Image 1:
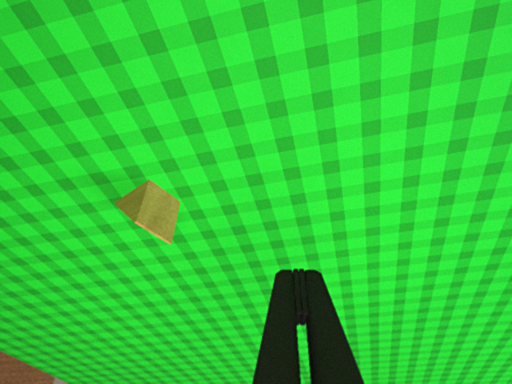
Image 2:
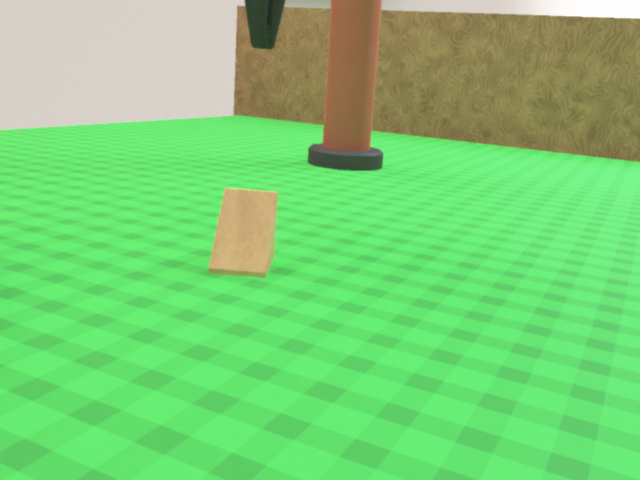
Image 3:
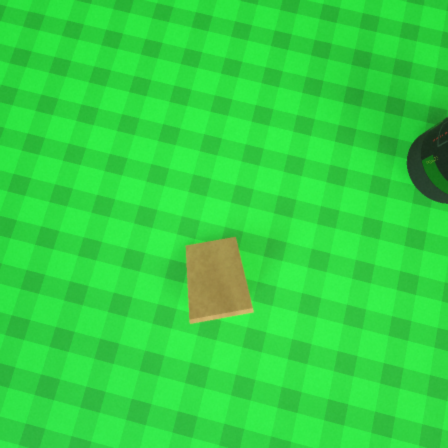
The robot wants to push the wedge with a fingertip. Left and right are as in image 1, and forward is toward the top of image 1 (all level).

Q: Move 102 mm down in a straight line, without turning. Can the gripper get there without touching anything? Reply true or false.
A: true
